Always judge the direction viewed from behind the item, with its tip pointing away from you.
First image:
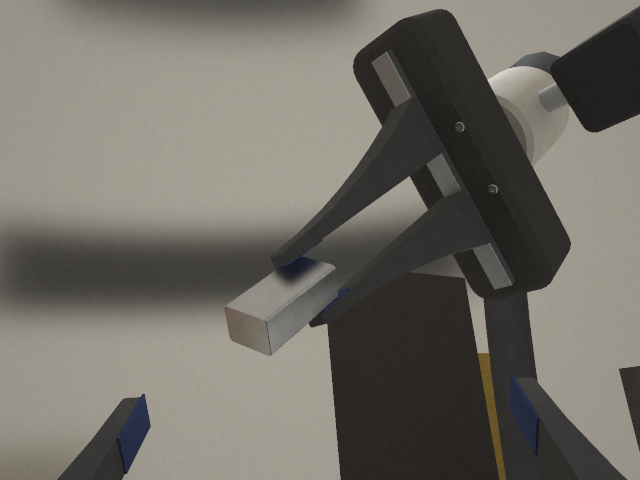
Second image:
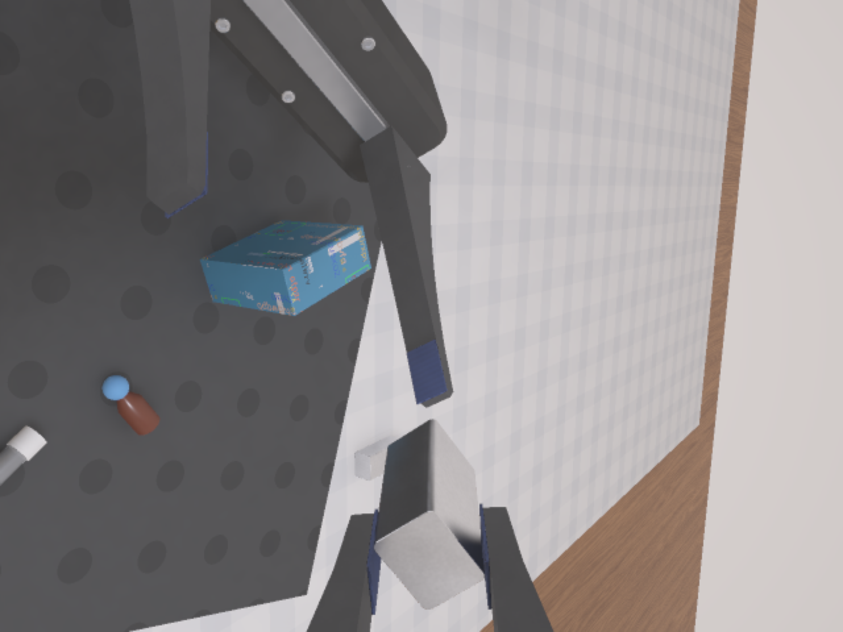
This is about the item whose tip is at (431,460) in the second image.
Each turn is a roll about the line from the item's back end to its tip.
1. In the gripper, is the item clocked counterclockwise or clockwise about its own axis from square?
Counterclockwise

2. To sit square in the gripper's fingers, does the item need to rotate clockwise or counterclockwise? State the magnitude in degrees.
Clockwise, 31 deg
